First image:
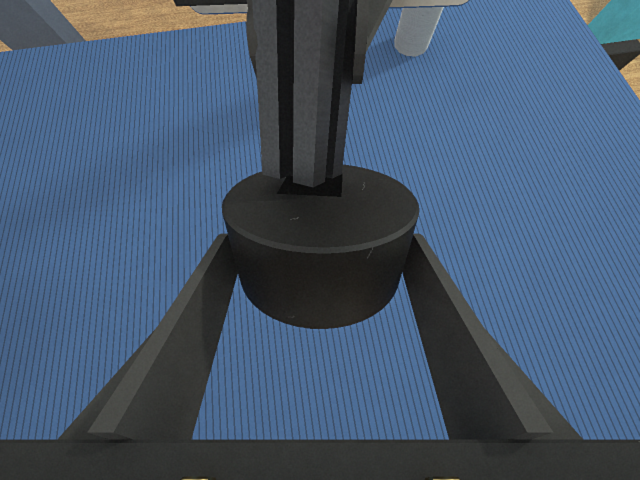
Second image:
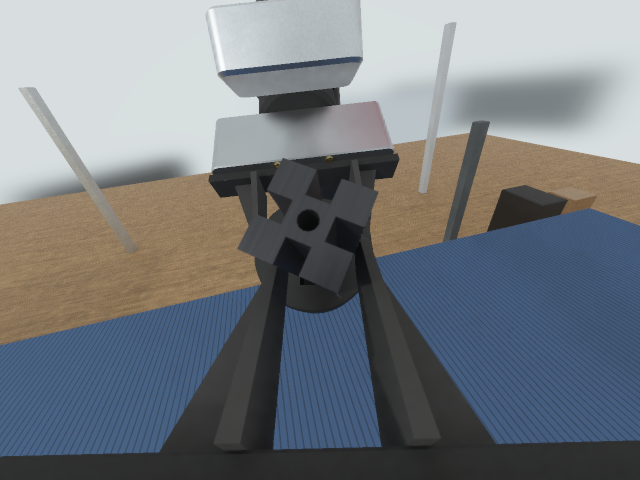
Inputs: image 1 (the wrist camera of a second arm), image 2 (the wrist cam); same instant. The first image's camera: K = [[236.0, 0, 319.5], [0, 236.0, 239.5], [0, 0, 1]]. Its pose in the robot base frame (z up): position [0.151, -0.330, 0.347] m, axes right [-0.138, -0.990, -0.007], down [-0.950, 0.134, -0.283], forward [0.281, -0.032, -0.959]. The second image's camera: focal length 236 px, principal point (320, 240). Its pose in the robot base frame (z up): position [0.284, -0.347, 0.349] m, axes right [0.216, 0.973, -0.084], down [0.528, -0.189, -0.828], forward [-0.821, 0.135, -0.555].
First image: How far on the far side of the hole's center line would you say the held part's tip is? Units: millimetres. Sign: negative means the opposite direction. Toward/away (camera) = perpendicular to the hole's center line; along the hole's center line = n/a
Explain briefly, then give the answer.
The first image: tip at (303, 174), hole at (312, 182)
The second image: tip at (327, 266), hole at (320, 263)
Let g be the gap along the axis, d the offset away from the first image's camera, and s the offset to the right in the first image
s ≈ -3.0 mm
In the first image it looks 2.9 mm out along the axis: 0.93 g + 0.37 d + 0.01 s = 2.9
In the second image it looks -1.7 mm out along the axis: 0.22 g - 0.98 d - 0.03 s = -1.7
Solving: g = 2.2 mm, d = 2.3 mm
So: 2.3

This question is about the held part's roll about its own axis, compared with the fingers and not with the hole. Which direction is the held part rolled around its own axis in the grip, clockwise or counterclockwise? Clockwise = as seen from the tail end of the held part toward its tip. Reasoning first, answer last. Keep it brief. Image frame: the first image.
Across its tip, its midline runs from (281, 169) to (328, 180)
Square in the fingers, that would run from (275, 171) to (332, 176)
So it's rolled about 25° clockwise
So: clockwise

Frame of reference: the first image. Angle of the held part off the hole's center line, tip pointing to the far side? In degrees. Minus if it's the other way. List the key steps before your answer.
If it were straight, the held part would be seen about 70° from end-on
It's seen about 75° from end-on
Its tail end leans 75 - 70 = 5° to the far side, so its tip points to the near side
So: -5

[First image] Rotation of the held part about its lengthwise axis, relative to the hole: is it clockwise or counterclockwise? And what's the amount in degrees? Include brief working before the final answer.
Across its tip, its midline runs from (281, 169) to (328, 180)
Matched to the hole, that would run from (275, 171) to (332, 176)
So it's rolled about 25° clockwise
So: clockwise, 25°

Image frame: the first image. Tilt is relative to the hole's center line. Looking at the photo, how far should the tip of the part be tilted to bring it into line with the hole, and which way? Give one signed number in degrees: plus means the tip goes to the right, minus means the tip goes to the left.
3°

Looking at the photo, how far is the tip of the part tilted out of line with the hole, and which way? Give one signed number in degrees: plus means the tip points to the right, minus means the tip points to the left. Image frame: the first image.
-3°

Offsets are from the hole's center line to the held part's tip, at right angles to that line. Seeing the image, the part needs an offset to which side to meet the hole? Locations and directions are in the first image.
The right

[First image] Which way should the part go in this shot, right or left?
It should go right.

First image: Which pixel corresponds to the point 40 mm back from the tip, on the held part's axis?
(308, 23)

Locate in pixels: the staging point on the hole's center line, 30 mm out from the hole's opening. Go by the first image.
(311, 78)

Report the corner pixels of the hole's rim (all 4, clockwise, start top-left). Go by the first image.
(289, 171), (342, 173), (341, 196), (276, 193)

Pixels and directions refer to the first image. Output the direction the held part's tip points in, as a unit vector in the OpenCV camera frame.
[-0.07, 0.86, 0.51]

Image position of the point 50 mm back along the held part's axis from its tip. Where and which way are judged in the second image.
(318, 245)

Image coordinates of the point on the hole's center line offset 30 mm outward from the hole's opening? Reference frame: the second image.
(318, 246)

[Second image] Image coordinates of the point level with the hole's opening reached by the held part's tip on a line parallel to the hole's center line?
(327, 267)

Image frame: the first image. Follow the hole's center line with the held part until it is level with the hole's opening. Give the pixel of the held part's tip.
(303, 180)

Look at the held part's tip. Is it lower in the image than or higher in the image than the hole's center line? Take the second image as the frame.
lower

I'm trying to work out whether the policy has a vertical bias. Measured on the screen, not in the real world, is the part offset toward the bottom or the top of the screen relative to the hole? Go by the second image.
Bottom
